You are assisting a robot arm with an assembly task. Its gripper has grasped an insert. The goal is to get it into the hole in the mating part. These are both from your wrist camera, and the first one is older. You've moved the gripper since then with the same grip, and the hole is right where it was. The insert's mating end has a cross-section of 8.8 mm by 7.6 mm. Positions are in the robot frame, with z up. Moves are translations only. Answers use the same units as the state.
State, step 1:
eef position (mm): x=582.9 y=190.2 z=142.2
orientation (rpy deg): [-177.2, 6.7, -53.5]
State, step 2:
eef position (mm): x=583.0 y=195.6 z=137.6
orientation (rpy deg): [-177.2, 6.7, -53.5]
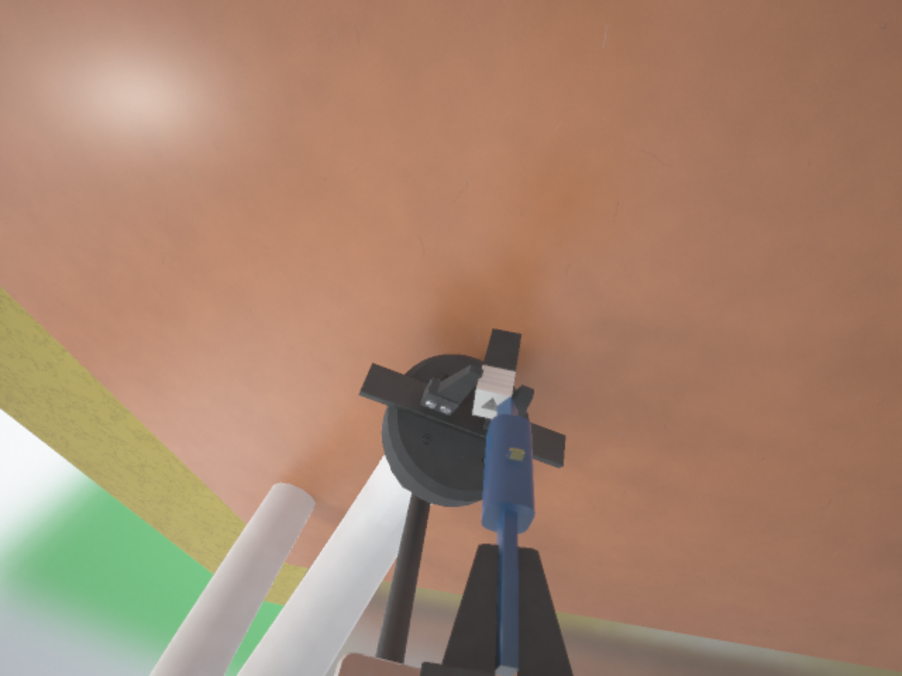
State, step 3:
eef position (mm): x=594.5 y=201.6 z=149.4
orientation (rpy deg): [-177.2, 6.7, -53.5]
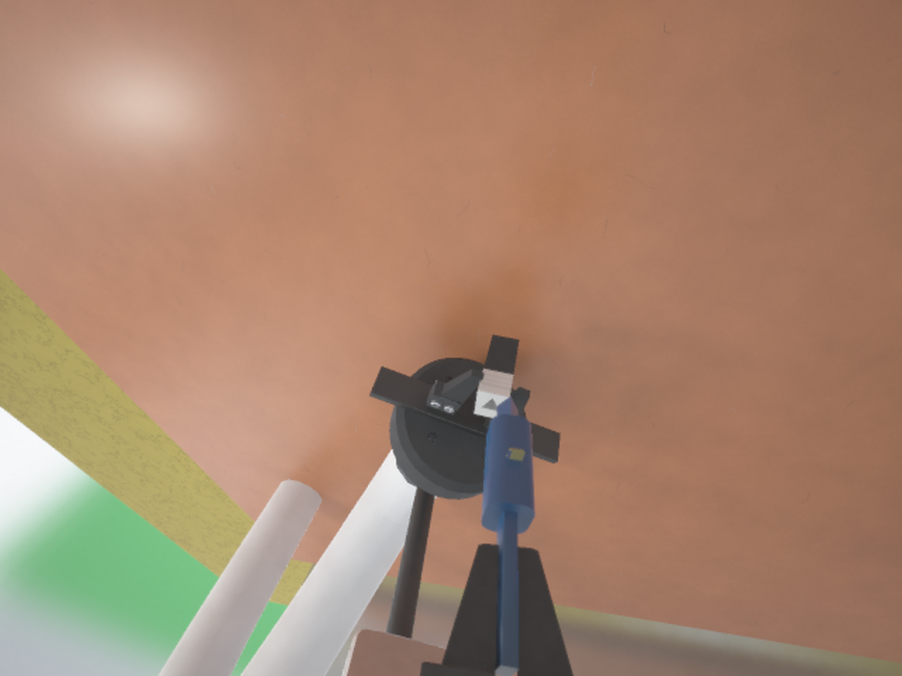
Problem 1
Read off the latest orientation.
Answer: [-177.2, 6.7, -53.5]

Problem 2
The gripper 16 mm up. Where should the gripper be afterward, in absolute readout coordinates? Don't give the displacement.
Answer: x=594.5 y=201.6 z=165.4
